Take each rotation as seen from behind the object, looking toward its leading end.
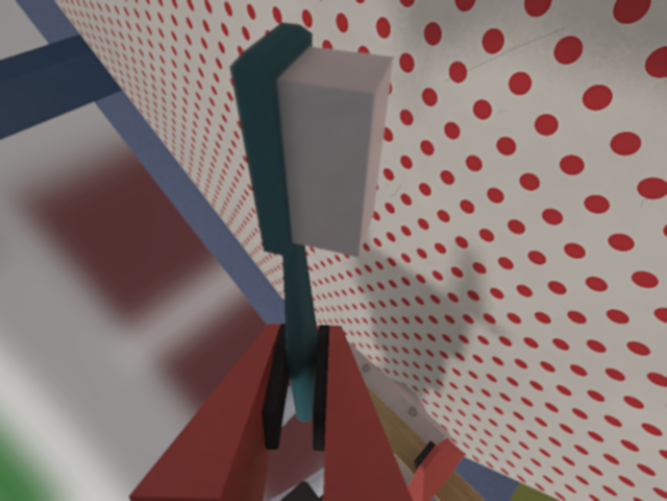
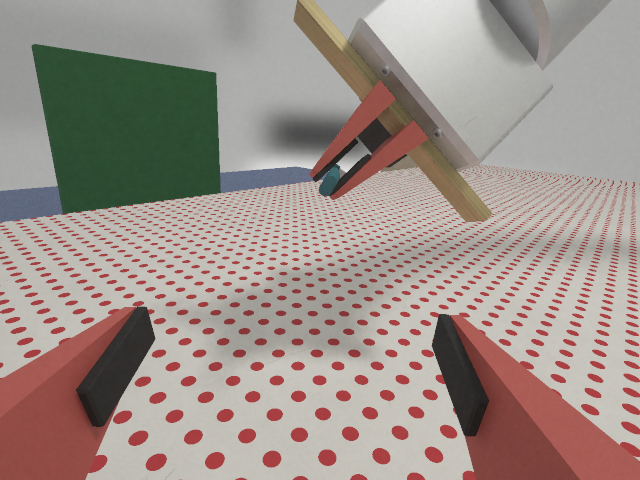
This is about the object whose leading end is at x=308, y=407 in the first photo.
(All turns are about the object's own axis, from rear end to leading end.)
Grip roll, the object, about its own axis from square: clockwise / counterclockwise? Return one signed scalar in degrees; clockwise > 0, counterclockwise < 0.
+15
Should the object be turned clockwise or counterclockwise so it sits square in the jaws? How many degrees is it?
counterclockwise, 15 deg
